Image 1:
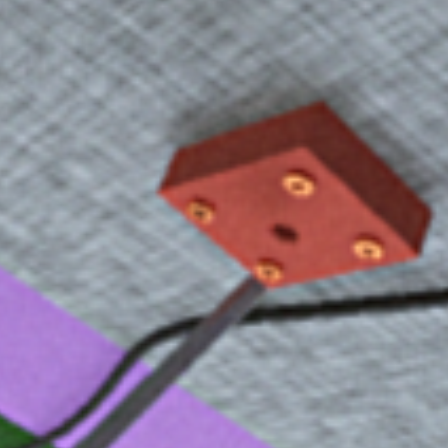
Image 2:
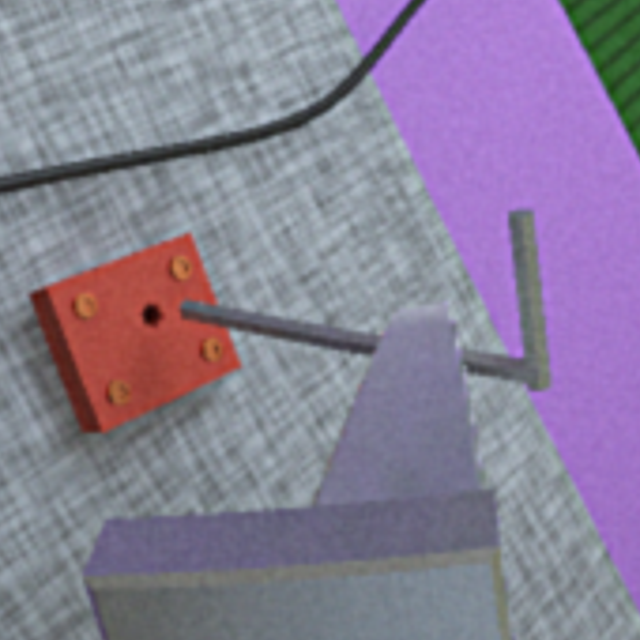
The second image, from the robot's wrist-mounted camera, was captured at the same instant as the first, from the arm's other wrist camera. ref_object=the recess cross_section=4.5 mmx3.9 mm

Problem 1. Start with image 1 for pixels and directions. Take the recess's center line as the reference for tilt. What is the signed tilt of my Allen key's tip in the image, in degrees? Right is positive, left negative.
20°
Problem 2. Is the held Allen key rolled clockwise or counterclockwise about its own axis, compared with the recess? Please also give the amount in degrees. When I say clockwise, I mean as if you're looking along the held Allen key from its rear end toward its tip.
Hard to tell from this view: probably between 9 deg clockwise and 34 deg counterclockwise. A closer look or another angle would help.
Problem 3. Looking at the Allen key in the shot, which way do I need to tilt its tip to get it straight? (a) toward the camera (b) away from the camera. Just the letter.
a
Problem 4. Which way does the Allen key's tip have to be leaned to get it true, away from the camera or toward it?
Toward
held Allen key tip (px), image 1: x=256, y=284
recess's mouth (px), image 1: x=284, y=234
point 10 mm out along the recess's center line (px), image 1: x=264, y=287
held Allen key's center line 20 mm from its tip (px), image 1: x=172, y=368
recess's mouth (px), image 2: x=152, y=315
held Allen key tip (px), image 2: x=185, y=309
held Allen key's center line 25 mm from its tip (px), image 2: x=292, y=330
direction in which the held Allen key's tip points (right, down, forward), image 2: [-0.85, -0.01, 0.53]
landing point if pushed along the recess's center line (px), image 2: x=159, y=314
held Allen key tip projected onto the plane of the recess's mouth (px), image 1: x=276, y=234
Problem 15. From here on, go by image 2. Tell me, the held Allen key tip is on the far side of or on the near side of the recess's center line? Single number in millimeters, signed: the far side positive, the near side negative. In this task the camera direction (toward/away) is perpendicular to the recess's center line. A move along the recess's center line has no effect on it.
2
